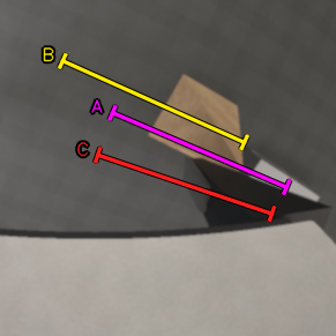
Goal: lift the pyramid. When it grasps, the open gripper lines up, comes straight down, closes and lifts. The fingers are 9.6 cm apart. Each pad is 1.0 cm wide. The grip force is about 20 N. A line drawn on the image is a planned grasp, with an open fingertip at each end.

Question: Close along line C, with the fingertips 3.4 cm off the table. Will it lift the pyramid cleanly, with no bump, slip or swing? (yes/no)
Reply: no
